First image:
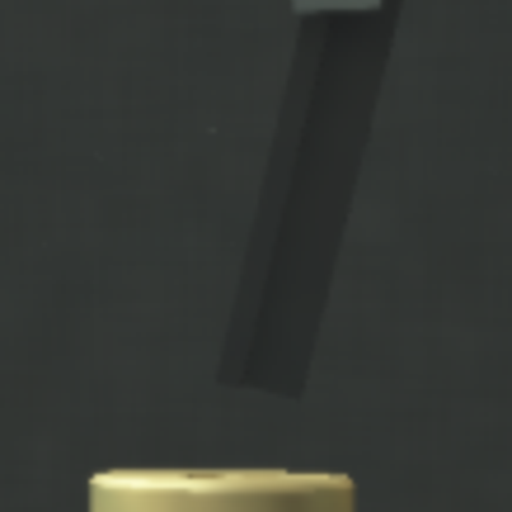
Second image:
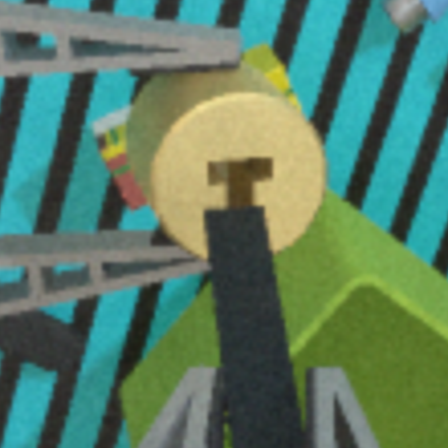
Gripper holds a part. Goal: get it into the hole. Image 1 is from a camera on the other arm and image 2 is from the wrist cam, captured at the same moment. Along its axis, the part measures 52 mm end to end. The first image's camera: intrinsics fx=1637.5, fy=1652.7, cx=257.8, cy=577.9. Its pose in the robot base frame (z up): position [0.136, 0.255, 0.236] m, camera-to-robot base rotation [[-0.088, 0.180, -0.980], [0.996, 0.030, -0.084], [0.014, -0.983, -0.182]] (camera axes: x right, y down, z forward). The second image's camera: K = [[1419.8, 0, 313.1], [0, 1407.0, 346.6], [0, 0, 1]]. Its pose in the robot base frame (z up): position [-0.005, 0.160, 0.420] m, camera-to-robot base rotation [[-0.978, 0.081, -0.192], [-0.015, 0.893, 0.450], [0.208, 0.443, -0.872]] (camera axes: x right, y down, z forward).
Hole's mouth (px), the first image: (232, 476)
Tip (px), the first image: (260, 387)
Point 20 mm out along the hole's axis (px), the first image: (235, 286)
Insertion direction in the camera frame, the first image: [-0.01, 0.99, 0.10]
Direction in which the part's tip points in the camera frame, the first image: [-0.24, 0.93, 0.27]
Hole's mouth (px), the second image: (240, 189)
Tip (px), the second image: (233, 231)
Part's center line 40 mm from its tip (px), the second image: (260, 411)
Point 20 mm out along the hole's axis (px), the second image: (274, 236)
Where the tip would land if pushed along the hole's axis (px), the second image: (219, 210)
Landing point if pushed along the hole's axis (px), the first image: (258, 478)
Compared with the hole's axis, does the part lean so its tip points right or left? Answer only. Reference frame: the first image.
Left
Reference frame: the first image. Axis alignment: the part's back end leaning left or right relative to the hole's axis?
Right
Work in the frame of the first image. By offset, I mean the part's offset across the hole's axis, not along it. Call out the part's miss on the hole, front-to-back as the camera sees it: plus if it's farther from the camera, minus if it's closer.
-3.7 mm
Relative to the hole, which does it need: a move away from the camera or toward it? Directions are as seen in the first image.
away
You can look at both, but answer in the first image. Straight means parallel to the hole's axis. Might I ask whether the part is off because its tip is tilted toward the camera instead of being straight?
No
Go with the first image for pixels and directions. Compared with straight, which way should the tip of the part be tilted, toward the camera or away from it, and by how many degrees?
Toward the camera, 10°
